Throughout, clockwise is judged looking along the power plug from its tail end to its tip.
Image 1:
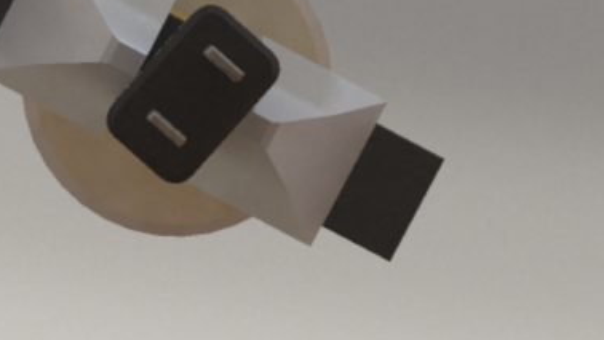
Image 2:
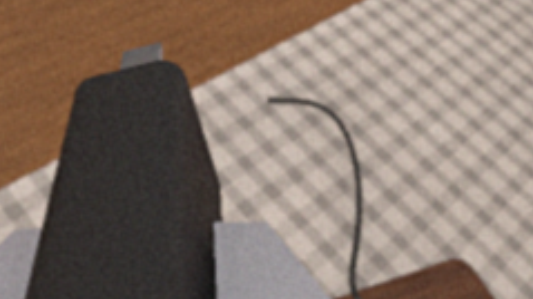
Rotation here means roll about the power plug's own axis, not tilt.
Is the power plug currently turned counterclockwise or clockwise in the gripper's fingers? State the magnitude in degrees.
14 degrees counterclockwise

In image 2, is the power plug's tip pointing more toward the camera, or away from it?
Away
